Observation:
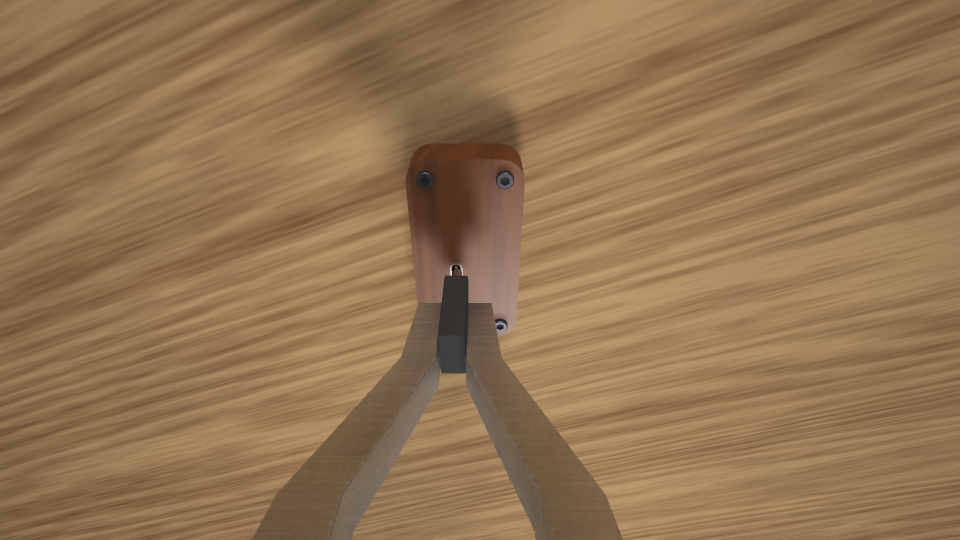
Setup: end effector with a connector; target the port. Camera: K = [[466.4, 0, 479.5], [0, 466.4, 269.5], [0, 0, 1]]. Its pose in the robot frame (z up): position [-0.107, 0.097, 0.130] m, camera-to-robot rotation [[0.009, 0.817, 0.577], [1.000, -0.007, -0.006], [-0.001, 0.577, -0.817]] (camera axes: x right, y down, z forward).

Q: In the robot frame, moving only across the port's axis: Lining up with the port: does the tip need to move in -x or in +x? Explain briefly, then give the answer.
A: Move right ≈ -0.5 mm, along [0.09, 1.00, 0.00]
Move away from the camera ≈ 0.9 mm, along [1.00, -0.09, 0.00]
x: -0.5 × 0.09 + 0.9 × 1.0 = 0.9 mm
Answer: +x
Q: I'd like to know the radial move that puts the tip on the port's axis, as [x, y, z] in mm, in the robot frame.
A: [0.8, -0.6, 0.0]
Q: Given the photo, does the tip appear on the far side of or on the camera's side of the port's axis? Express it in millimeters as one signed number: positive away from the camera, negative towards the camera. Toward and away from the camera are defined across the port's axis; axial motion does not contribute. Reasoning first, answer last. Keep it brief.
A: Tip at (457, 279), port at (456, 275)
Gap along the axis ≈ 2.8 mm
Pushed straight in, it lands at (458, 273)
Its miss has a component of 2.3 px towards the camera
Scale that way ≈ 2.6 px/mm
Offset = 2.3 / 2.6 = 0.9 mm
Answer: -0.9
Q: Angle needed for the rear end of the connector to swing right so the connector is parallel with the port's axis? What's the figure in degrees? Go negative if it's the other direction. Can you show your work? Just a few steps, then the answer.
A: Tip at (457, 279)
30 mm back along its center line: (453, 350)
If it were straight, that would be at (453, 349)
The difference has a component of 0.1 px left
At about 3.95 px/mm, that's 0.1 / 3.95 = 0.0 mm
Its rear end leans asin(0.0 / 30) = 0° that way
Answer: 0
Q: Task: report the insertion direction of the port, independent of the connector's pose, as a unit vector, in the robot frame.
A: [0.00, 0.00, -1.00]
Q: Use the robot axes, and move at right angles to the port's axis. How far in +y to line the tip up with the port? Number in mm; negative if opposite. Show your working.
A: Move right ≈ -0.5 mm, along [0.09, 1.00, 0.00]
Move away from the camera ≈ 0.9 mm, along [1.00, -0.09, 0.00]
y: -0.5 × 1.0 + 0.9 × -0.09 = -0.6 mm
Answer: -0.6
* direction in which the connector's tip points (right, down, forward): [0.00, -0.59, 0.81]
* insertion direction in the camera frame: [0.00, -0.58, 0.82]
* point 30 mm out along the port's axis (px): (451, 343)
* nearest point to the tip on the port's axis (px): (456, 281)
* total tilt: 1 degree
